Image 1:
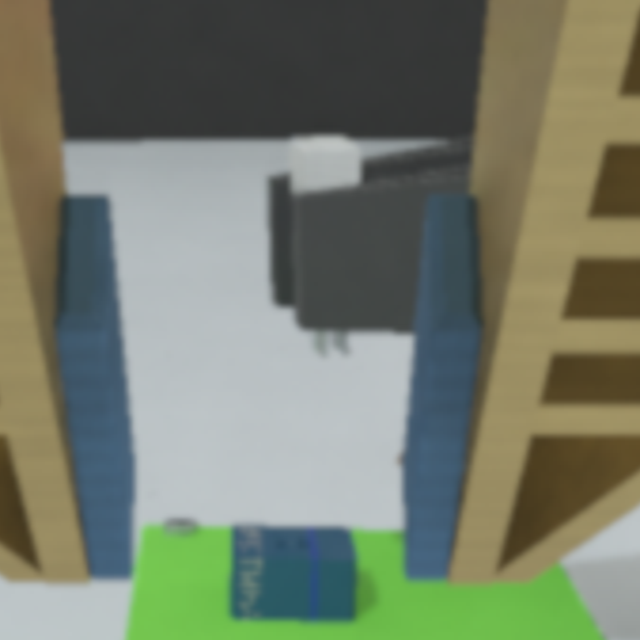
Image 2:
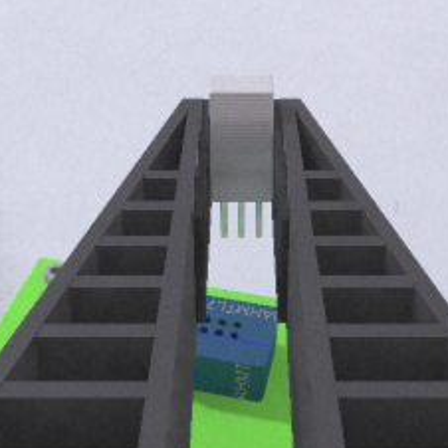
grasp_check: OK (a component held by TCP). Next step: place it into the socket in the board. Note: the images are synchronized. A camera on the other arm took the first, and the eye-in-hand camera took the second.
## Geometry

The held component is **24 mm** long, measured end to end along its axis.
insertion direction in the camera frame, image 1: [-0.03, 0.95, 0.32]
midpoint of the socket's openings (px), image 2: [221, 327]
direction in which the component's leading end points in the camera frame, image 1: [0.04, 0.92, 0.39]
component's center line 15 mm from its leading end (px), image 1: [326, 220]
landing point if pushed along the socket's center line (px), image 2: [233, 345]
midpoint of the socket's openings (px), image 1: [293, 541]
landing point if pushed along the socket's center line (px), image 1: [322, 536]
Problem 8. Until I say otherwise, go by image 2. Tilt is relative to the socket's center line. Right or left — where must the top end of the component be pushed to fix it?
It must be pushed to the right.
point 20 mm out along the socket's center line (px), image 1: [298, 372]
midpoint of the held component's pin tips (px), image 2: [241, 231]
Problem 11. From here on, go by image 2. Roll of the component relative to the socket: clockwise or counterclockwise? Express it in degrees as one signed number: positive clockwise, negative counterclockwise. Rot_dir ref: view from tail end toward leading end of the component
-11
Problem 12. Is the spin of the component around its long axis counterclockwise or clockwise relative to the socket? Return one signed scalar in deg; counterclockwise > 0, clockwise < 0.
11
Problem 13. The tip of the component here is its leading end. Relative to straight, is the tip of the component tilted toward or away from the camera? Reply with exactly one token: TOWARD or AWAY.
TOWARD
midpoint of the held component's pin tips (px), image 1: [329, 351]
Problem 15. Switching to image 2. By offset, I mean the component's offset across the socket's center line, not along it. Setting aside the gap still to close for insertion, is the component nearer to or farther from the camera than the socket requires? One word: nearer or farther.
nearer
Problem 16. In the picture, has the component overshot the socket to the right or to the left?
It has overshot to the right.
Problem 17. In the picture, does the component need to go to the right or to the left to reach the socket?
It needs to go to the left.
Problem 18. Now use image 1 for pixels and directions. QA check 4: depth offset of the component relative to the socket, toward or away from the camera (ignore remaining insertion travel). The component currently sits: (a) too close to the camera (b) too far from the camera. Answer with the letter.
b
